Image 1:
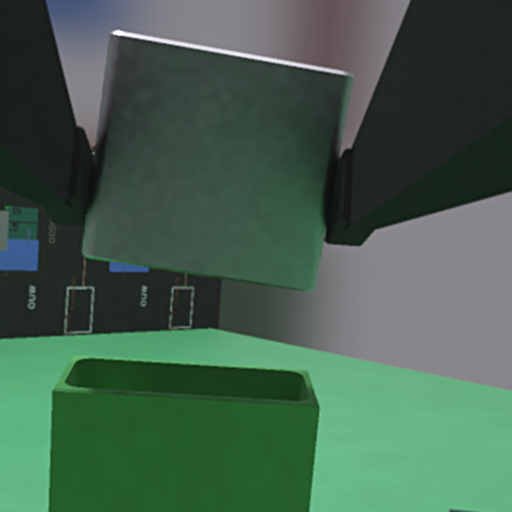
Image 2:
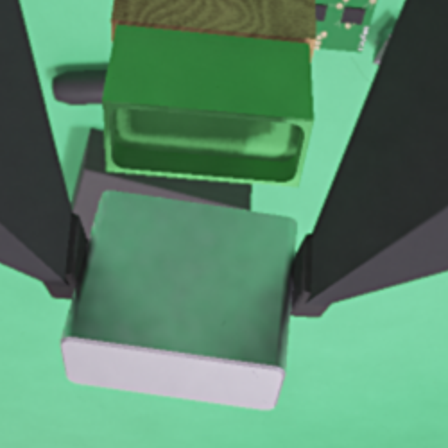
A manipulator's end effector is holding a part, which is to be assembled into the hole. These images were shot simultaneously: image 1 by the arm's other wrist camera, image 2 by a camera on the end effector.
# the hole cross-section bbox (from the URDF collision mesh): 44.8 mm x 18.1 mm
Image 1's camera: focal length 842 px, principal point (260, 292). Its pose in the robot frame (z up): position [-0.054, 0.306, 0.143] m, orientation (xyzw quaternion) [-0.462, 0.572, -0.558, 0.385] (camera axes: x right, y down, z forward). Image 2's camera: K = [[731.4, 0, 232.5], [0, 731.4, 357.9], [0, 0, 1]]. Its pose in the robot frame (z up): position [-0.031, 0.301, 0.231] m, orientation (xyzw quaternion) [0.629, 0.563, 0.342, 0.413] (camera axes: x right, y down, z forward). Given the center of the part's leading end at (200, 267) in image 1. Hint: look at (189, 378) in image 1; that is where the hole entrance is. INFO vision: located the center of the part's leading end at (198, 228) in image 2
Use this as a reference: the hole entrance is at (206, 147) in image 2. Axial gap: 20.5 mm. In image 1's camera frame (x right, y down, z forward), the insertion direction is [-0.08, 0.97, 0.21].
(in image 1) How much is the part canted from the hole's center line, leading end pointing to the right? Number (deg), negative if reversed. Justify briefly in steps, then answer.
Leading end at (200, 267)
30 mm back along its center line: (224, 108)
If it were straight, that would be at (211, 106)
The difference has a component of 13.9 px to the right
At about 5.46 px/mm, that's 13.9 / 5.46 = 2.5 mm
Its tail end leans asin(2.5 / 30) = 5° that way, so its leading end points to the left
=> -5

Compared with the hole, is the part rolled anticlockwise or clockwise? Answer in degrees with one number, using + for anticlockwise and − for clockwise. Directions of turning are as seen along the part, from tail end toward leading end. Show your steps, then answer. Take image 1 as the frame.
Across its leading end, its midline runs from (89, 250) to (308, 284)
Matched to the hole, that would run from (89, 250) to (308, 284)
So it's rolled about 0°
=> 0

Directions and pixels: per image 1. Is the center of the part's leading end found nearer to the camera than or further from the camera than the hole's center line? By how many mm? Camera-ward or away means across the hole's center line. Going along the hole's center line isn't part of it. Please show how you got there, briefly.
Image 1: leading end at (200, 267), hole at (189, 378)
Image 2: leading end at (198, 228), hole at (206, 147)
Let g be the gap along the axis, d the offset away from image 1's camera, and s the offset to the right in image 1
s ≈ 0.5 mm
In image 1 it looks 21.1 mm out along the axis: 0.95 g + 0.31 d = 21.1
In image 2 it looks 17.6 mm out along the axis: 0.66 g + 0.75 d = 17.6
Solving: g = 20.4 mm, d = 5.5 mm
=> further, 5.5 mm

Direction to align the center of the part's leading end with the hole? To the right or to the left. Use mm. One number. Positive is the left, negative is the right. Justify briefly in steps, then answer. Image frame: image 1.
Leading end at (200, 267), hole at (189, 378)
Gap along the axis ≈ 20.5 mm
Pushed straight in, it lands at (193, 370)
Its miss has a component of 2.8 px to the right
Scale that way ≈ 5.2 px/mm
Offset = 2.8 / 5.2 = 0.5 mm
=> 0.5
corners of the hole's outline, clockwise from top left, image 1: (78, 357), (302, 371), (311, 402), (61, 386)
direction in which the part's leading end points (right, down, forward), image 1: [-0.17, 0.97, 0.20]
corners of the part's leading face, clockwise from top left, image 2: (103, 189), (296, 217), (285, 263), (107, 237)
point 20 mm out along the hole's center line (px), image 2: (202, 209)
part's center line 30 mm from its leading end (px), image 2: (179, 336)
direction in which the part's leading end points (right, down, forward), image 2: [0.11, -0.83, 0.54]
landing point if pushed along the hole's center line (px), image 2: (202, 164)

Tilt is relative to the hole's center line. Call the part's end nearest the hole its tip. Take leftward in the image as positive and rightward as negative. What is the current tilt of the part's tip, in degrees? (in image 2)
-5°
